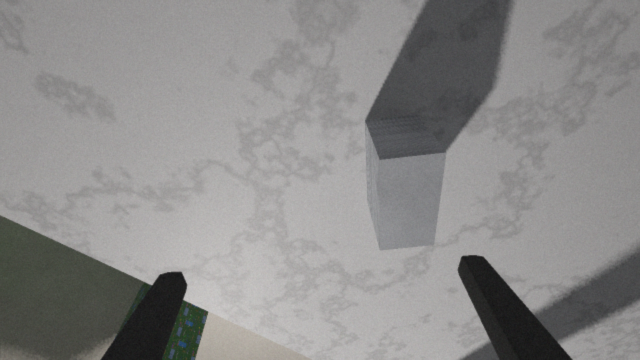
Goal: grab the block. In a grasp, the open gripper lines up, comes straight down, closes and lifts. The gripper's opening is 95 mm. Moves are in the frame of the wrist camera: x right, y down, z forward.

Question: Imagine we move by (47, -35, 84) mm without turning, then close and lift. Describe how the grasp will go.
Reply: It's held firmly, and lifts cleanly.

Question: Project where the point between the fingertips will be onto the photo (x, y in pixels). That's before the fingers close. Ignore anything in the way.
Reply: (399, 173)

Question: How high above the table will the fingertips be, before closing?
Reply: 8 mm
